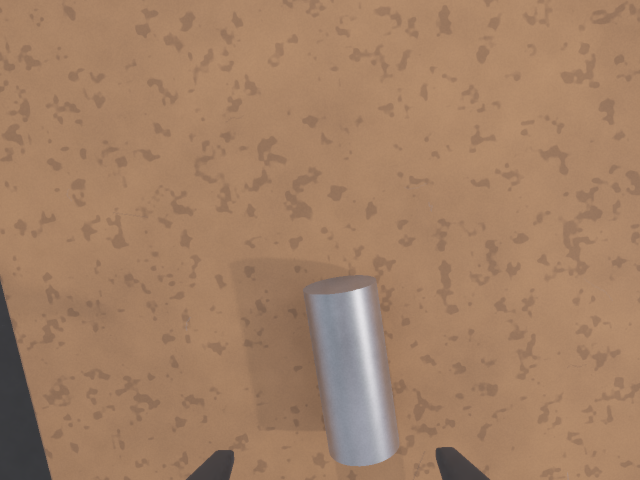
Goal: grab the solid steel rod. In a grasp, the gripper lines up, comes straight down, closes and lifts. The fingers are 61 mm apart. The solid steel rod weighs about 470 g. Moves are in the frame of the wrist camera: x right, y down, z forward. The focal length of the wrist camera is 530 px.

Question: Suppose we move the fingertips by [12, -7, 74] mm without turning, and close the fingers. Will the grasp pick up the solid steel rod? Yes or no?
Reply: Yes
